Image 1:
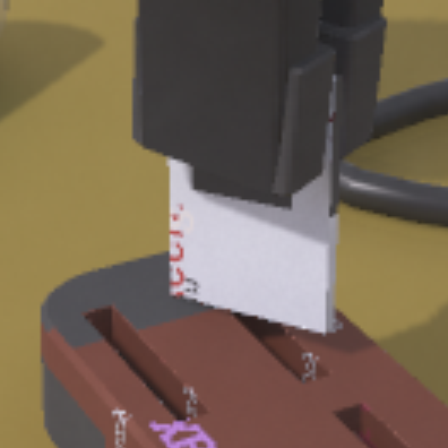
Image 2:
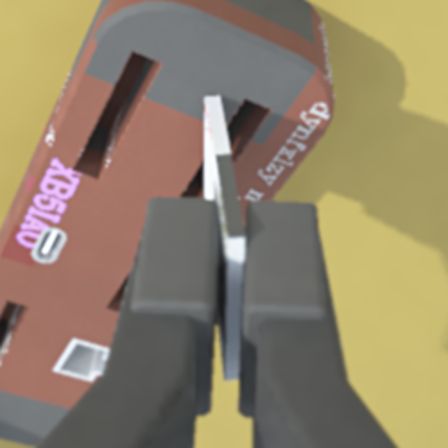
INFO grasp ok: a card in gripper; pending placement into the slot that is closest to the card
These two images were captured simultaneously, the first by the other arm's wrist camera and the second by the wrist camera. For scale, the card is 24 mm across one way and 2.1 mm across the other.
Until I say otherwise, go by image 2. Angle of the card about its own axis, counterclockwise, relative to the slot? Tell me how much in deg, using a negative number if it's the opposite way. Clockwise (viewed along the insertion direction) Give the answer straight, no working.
25.3

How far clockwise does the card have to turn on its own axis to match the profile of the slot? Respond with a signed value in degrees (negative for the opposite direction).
25.3

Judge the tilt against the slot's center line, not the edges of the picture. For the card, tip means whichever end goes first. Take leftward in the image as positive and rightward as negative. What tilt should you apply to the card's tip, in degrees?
-7.2°

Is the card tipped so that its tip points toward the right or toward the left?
Its tip points toward the left.

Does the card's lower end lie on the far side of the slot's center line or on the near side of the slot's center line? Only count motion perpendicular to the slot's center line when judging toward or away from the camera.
Near side

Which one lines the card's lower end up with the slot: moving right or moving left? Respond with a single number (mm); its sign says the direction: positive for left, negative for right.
-1.1

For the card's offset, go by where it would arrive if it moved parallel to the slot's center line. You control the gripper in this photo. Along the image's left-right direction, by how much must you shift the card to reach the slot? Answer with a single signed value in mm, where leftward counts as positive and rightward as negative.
-1.1 mm

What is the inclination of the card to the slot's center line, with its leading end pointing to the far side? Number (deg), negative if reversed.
9.0

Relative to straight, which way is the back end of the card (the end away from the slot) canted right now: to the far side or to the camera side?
Camera side
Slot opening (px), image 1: (262, 325)
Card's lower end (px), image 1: (249, 312)
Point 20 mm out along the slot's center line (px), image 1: (274, 190)
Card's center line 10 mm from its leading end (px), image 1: (250, 239)
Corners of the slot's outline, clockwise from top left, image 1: (199, 281), (226, 274), (331, 373), (302, 382)
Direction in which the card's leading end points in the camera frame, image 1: [0.01, 0.87, 0.49]
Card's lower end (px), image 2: (211, 163)
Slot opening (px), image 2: (219, 161)
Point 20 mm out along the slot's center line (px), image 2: (212, 259)
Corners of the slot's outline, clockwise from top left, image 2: (245, 99), (270, 110), (196, 215), (173, 207)
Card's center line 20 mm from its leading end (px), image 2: (224, 248)
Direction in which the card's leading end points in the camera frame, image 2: [-0.12, -0.55, 0.83]
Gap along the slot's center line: 2.0 mm
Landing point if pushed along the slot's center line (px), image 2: (212, 154)
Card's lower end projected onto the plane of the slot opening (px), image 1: (248, 325)

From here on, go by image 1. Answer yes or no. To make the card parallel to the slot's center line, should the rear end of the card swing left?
No

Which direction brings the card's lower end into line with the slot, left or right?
Right

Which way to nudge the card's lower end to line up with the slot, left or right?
Right
